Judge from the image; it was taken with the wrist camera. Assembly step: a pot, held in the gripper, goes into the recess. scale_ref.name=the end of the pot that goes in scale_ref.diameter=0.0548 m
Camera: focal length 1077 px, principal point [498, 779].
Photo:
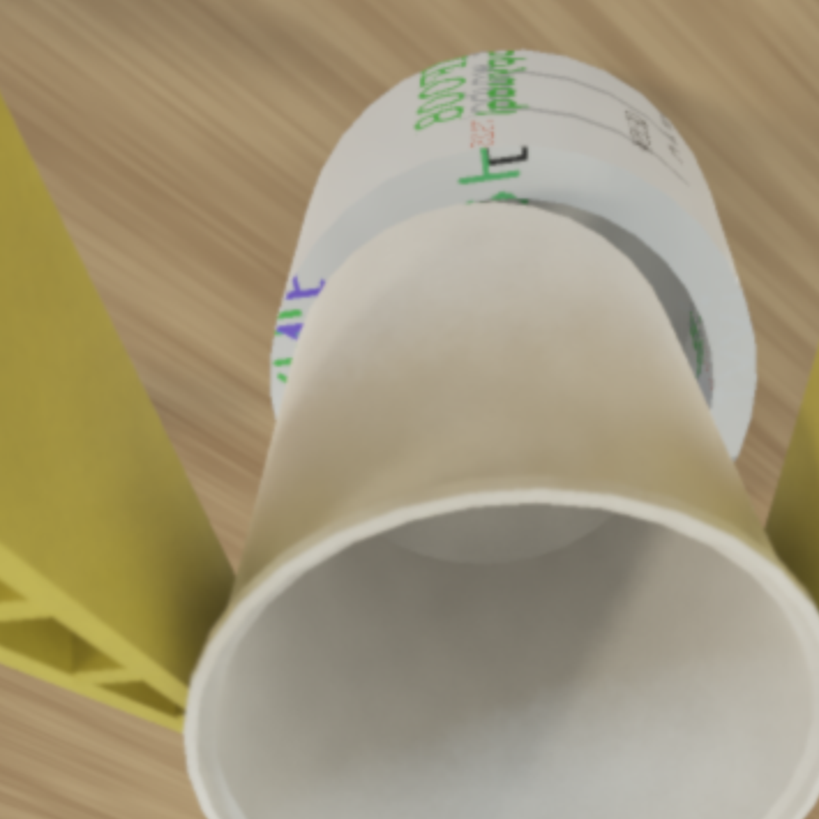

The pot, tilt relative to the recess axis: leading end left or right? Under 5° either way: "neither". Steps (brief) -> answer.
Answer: Leading end at [486, 407]
50 mm back along its center line: [506, 637]
If it were straight, that would be at [484, 645]
The difference has a component of 21.5 px right
At about 8.97 px/mm, that's 21.5 / 8.97 = 2.4 mm
Its tail end leans asin(2.4 / 50) = 3° that way, so its leading end points left
So: neither
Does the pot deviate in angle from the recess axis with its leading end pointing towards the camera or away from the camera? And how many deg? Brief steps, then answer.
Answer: If it were straight, the pot would be seen about 30° from end-on
It's seen about 29° from end-on
Its tail end leans 30 - 29 = 1° towards the camera, so its leading end points away from the camera
So: 1° away
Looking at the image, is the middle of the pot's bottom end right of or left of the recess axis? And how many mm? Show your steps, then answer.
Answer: Leading end at [486, 407], recess at [513, 408]
Gap along the axis ≈ 10.7 mm
Pushed straight in, it lands at [487, 369]
Its miss has a component of 25.8 px left
Scale that way ≈ 6.63 px/mm
Offset = 25.8 / 6.63 = 3.9 mm
So: 3.9 mm left
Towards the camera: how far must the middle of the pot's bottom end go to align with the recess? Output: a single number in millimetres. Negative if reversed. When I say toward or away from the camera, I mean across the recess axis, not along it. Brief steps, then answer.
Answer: Leading end at [486, 407], recess at [513, 408]
Gap along the axis ≈ 10.7 mm
Pushed straight in, it lands at [487, 369]
Its miss has a component of 39.5 px towards the camera
Scale that way ≈ 6.15 px/mm
Offset = 39.5 / 6.15 = 6.4 mm
So: -6.4
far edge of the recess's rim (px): [512, 567]
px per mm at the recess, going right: 6.5
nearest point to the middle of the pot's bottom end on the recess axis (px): [513, 447]
